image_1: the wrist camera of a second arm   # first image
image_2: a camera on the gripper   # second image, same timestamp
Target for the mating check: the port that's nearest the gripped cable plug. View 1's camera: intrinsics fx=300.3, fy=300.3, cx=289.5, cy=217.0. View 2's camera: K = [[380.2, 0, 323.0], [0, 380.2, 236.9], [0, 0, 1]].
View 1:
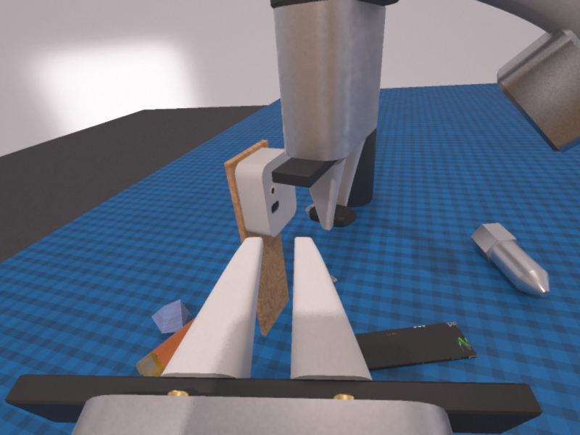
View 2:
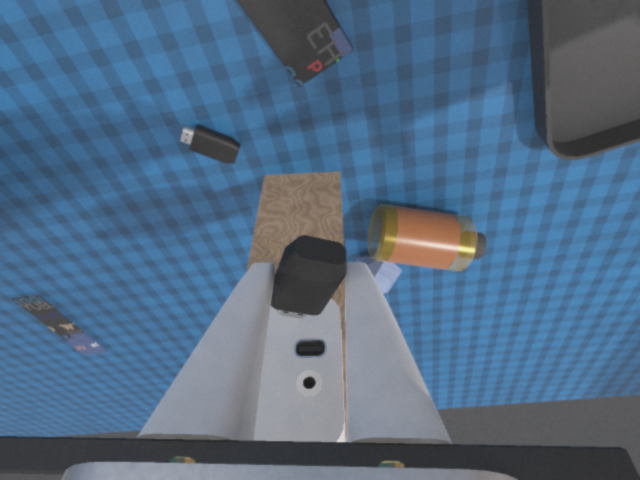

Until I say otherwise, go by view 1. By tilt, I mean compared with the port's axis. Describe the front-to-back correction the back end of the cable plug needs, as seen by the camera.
Leaning away from the camera
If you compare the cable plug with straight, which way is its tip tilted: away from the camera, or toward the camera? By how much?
Away from the camera, 21 degrees
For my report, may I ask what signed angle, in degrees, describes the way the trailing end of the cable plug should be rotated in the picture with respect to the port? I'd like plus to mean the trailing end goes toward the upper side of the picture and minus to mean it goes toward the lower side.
+4°
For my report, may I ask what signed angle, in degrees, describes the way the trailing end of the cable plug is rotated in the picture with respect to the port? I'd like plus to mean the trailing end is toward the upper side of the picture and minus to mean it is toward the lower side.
-4°
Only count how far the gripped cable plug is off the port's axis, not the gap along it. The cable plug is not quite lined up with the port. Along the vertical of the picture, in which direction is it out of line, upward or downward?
Upward
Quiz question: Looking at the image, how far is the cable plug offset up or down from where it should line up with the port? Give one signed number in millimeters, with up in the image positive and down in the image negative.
+2.7 mm
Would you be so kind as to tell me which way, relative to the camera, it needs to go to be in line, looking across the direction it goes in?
Toward the camera
